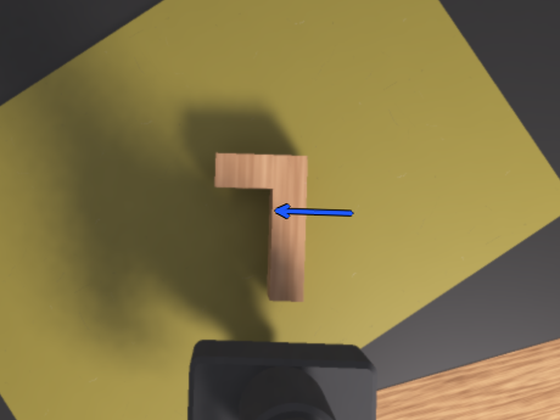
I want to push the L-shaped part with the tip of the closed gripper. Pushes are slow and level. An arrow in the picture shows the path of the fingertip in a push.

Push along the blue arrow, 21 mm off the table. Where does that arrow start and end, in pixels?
From (350, 213) to (277, 210)

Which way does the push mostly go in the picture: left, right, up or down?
left

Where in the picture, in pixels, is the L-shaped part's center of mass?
(274, 211)

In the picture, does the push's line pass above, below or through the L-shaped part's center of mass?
Through it

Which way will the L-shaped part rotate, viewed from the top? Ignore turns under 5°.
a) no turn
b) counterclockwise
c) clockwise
a
